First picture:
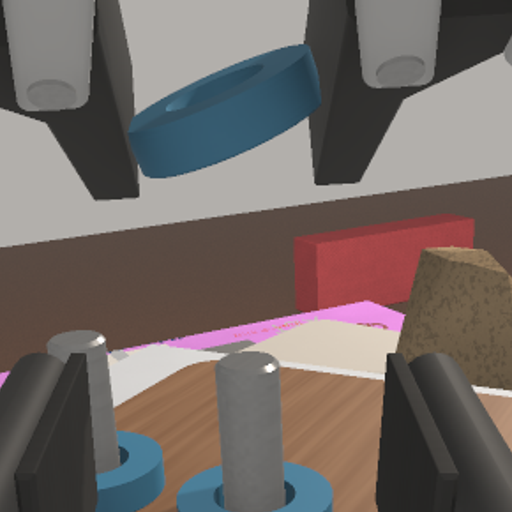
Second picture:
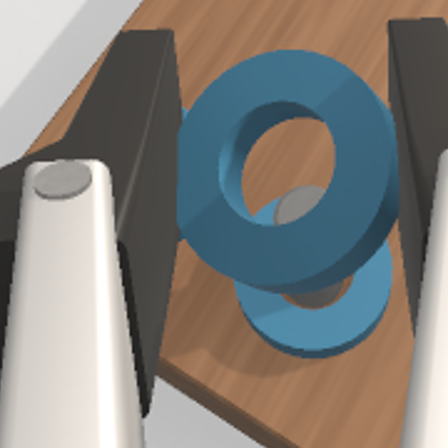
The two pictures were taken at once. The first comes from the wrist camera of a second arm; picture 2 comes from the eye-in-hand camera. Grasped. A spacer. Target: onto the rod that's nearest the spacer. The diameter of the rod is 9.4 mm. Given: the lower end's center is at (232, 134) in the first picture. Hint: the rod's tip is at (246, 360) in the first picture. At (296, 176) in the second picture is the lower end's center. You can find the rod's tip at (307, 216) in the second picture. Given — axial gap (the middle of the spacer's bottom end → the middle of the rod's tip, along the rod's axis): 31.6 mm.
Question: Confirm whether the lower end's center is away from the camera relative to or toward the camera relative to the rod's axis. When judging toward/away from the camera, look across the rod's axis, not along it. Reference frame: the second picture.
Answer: toward
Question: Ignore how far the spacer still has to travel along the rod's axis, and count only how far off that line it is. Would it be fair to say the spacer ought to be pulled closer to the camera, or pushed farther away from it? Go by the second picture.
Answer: pushed
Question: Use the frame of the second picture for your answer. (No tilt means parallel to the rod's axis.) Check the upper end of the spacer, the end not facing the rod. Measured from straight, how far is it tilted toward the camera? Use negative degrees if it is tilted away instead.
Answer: 5°
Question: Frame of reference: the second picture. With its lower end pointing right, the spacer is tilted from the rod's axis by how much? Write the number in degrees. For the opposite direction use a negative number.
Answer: +20
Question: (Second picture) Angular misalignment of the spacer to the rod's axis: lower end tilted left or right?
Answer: right
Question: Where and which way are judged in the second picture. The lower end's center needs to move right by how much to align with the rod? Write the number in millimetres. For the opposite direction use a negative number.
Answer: +0.8
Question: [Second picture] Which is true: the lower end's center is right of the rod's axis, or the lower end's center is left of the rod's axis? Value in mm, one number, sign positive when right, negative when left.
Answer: -0.8
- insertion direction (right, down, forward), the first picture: [0.06, 0.92, 0.39]
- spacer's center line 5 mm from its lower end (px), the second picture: (278, 164)
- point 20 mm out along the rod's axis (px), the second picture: (302, 157)
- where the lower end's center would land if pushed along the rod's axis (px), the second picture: (306, 268)
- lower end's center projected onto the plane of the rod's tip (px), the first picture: (246, 376)
